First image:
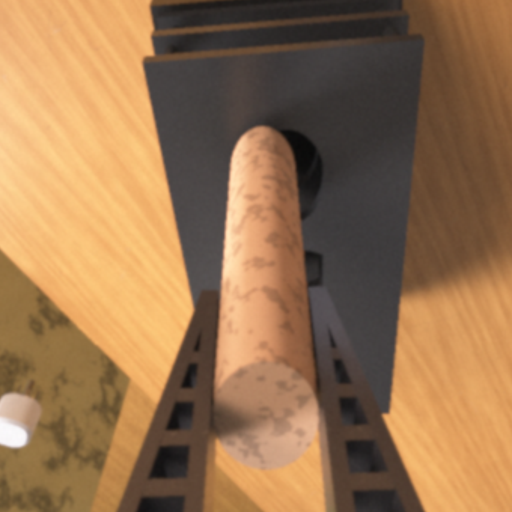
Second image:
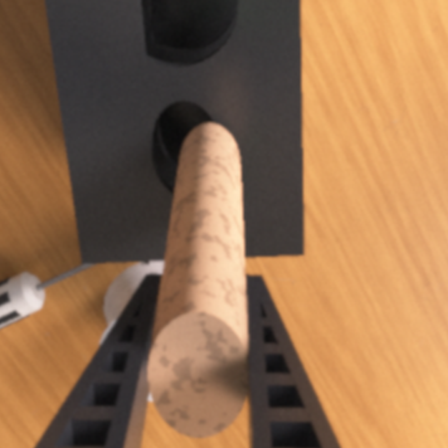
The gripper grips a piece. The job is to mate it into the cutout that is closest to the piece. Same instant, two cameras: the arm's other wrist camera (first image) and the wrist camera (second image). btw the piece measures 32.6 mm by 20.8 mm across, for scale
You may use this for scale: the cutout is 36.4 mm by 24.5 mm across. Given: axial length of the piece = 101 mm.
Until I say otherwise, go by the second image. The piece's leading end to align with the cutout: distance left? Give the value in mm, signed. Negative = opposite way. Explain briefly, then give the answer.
Tip at [209, 167], cutout at [186, 151]
Gap along the axis ≈ 3.6 mm
Pushed straight in, it lands at [210, 163]
Its miss has a component of 25.6 px right
Scale that way ≈ 2.9 px/mm
Offset = 25.6 / 2.9 = 8.8 mm
=> 8.8

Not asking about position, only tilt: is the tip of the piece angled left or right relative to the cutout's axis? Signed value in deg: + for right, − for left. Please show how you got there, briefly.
Tip at [209, 167]
50 mm back along its center line: [205, 245]
If it were straight, that would be at [202, 238]
The difference has a component of 4.4 px right
At about 3.67 px/mm, that's 4.4 / 3.67 = 1.2 mm
Its back end leans asin(1.2 / 50) = 1° that way, so its tip points left
=> -1

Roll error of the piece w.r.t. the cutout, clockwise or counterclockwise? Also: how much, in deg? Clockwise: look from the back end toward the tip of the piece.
Clockwise, 3°

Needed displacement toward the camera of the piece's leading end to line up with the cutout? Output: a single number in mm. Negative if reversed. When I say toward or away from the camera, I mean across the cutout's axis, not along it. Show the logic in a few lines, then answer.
The second image: tip at [209, 167], cutout at [186, 151]
The first image: tip at [263, 174], cutout at [287, 179]
Let g be the gap along the axis, d the offset away from the second image's camera, and s the offset to the right in the second image
s ≈ 8.8 mm
In the second image it looks 3.9 mm out along the axis: 0.37 g + 0.93 d - 0.05 s = 3.9
In the first image it looks -2.6 mm out along the axis: 0.52 g - 0.83 d - 0.2 s = -2.6
Solving: g = 3.6 mm, d = 3.2 mm
=> 3.2

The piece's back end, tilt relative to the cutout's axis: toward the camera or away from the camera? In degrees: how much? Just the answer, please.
Away, 2°

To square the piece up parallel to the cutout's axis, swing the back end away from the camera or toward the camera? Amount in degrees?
Toward, 2°

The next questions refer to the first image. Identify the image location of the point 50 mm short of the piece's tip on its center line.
[264, 266]

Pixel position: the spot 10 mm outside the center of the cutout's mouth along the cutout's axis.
[289, 195]

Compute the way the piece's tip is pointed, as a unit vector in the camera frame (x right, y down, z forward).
[-0.01, -0.62, 0.78]

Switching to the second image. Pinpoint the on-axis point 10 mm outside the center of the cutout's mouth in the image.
[184, 162]

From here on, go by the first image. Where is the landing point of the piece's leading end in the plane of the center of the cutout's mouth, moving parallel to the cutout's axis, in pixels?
[262, 168]
